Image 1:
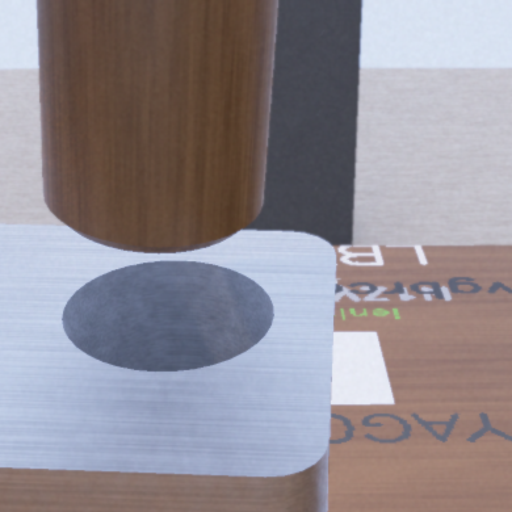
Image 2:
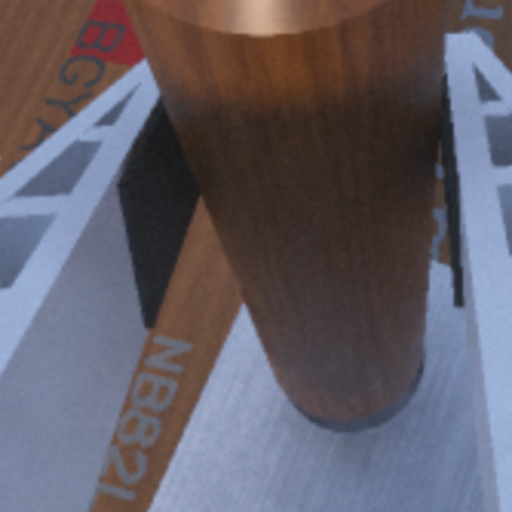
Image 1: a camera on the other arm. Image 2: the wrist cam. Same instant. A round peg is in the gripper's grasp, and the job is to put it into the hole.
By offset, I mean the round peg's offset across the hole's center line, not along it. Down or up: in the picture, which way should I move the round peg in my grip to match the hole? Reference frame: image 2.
up
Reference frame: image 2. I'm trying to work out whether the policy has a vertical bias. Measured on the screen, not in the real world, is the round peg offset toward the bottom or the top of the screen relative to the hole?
Bottom
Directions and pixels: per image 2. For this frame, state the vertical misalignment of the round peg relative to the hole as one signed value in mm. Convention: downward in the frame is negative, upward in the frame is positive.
-1.3 mm
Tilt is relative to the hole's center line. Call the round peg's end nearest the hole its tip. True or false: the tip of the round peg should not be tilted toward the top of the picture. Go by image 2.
False
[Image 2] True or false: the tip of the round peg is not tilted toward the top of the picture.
True
